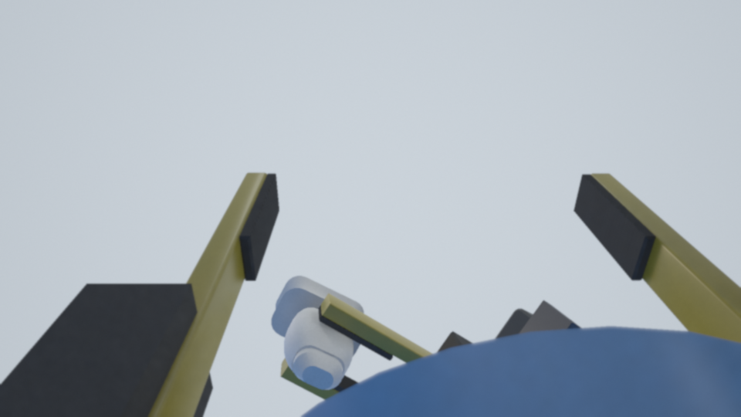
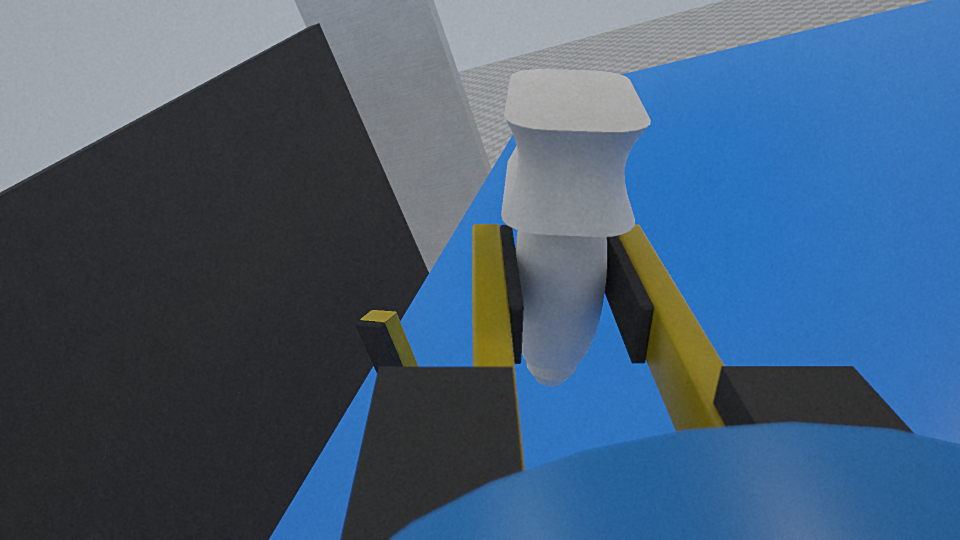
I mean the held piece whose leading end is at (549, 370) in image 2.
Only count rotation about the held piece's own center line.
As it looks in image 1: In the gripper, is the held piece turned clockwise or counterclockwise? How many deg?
counterclockwise, 5°
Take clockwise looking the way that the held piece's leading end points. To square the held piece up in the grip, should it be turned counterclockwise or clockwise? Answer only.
counterclockwise
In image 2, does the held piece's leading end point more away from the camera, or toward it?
away
